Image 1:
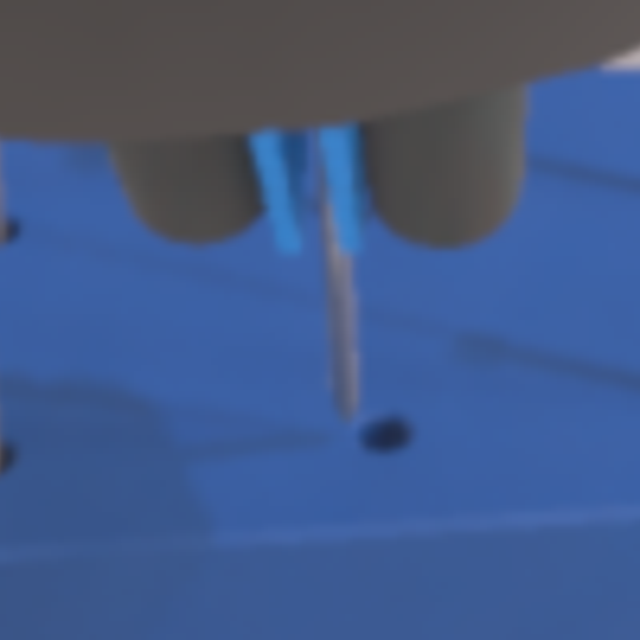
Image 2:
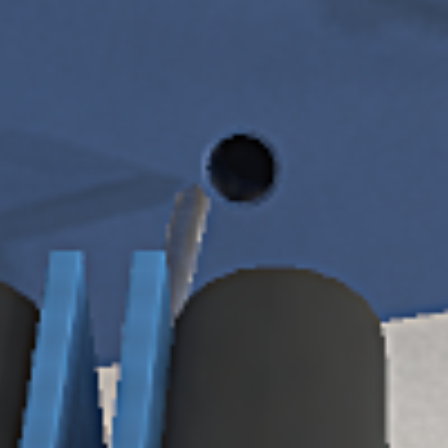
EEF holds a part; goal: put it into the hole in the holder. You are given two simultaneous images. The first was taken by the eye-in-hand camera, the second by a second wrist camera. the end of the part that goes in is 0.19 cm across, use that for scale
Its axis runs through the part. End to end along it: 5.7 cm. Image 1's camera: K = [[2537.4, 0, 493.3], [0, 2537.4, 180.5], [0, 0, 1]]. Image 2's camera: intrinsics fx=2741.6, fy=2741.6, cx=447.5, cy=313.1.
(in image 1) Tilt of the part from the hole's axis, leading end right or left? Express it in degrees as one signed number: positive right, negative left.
2
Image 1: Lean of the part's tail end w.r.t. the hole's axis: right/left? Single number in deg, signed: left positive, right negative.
2
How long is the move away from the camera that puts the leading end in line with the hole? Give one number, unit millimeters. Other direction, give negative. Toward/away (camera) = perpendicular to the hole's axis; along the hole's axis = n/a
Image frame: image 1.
1
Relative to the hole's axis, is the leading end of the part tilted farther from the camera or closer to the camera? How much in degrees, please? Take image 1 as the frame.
Farther, 17 degrees
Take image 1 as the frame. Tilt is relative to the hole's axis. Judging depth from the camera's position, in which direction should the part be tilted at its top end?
Away from the camera's position
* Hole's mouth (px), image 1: (383,431)
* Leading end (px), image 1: (347,423)
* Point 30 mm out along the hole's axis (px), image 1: (390,77)
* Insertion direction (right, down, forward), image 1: [-0.04, 0.83, 0.55]
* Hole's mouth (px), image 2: (241,168)
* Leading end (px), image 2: (196,185)
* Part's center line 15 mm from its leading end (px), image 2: (172,283)
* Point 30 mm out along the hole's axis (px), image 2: (210,205)
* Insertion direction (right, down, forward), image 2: [-0.03, -0.11, 0.99]
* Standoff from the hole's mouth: 1 mm
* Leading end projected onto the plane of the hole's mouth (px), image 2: (197,184)
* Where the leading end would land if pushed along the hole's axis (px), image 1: (346,438)
